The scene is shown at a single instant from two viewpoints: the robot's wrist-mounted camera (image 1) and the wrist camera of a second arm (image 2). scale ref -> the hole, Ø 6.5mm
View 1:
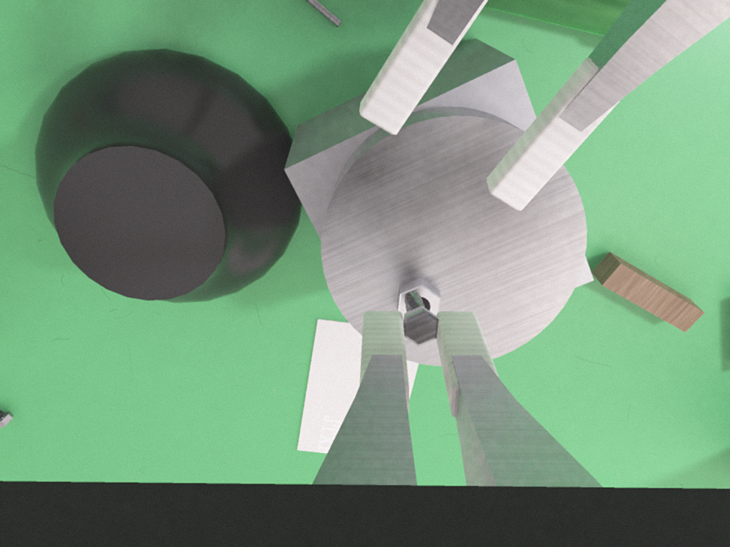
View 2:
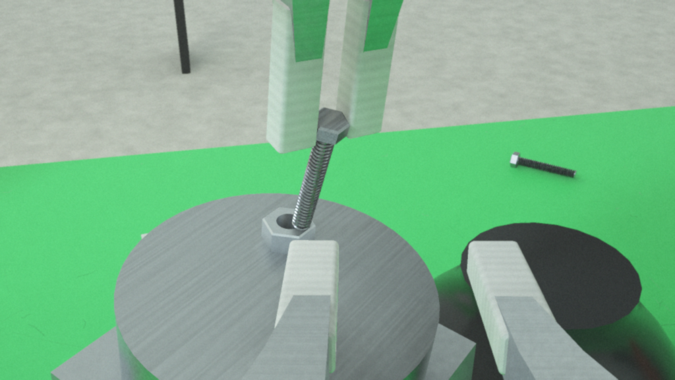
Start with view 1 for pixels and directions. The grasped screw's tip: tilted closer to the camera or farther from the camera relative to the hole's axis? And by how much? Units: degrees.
13° farther
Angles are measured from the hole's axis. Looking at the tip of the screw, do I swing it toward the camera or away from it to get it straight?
Toward
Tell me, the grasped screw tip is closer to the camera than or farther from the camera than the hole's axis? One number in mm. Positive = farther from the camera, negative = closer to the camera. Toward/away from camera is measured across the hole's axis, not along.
-3
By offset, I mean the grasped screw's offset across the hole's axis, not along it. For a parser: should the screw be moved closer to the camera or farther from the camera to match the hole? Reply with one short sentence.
It should be moved farther from the camera.
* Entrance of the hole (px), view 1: [419, 306]
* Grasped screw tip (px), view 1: [412, 299]
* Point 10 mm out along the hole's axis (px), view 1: [421, 322]
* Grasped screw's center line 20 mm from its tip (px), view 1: [416, 313]
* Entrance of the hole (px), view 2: [289, 221]
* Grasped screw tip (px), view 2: [301, 223]
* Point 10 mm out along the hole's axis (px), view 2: [291, 189]
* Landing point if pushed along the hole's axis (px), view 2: [300, 225]
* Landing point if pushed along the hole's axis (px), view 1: [412, 298]
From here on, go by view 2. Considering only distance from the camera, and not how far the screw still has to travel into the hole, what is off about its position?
It is too close to the camera
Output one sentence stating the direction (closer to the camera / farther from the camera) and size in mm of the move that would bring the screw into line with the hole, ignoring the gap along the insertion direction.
Move it 1 mm farther from the camera.
